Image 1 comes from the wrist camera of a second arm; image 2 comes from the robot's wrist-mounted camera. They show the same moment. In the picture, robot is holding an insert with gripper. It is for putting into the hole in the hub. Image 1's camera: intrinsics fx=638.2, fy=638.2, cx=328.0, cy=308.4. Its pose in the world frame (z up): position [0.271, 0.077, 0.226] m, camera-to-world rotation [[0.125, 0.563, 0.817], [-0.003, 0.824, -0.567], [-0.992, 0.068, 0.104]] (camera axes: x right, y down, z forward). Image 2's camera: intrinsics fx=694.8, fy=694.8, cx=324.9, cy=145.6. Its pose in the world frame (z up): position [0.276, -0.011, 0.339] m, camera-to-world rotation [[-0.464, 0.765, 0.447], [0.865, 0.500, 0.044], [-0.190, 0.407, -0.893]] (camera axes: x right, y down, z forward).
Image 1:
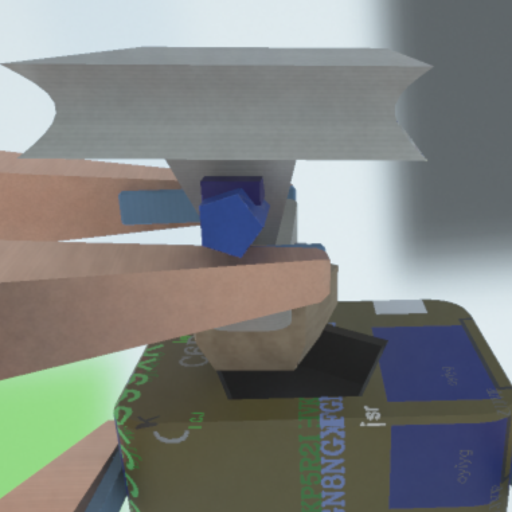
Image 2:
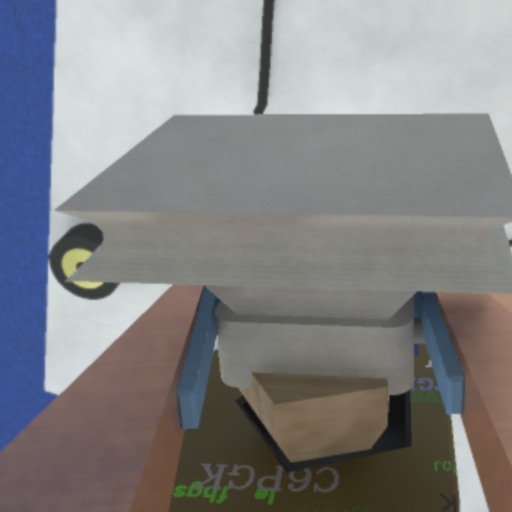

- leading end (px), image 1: [259, 345]
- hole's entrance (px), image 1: [296, 356]
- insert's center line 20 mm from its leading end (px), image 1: [255, 237]
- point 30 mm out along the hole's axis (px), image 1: [290, 188]
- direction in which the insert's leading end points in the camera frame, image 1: [-0.01, 0.91, 0.41]
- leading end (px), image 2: [320, 418]
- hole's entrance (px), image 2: [330, 402]
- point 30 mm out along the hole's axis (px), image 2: [320, 254]
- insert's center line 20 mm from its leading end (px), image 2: [316, 317]
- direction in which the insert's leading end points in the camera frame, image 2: [0.04, 0.95, 0.30]
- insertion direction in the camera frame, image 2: [0.06, 0.95, 0.32]
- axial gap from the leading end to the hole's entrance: 1.8 mm
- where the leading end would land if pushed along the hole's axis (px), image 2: [321, 427]
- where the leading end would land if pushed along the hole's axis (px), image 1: [260, 354]
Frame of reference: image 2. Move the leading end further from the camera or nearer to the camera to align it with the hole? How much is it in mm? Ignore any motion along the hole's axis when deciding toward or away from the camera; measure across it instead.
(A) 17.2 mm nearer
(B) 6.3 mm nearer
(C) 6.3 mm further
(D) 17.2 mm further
C
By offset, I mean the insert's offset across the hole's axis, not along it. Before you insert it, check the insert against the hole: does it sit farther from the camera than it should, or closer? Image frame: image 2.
Closer
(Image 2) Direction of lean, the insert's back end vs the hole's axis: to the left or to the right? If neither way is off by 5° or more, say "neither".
neither
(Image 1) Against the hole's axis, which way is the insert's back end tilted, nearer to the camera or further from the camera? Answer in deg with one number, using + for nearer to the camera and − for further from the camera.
1
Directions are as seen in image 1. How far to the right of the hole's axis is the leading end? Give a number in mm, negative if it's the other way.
-6.5
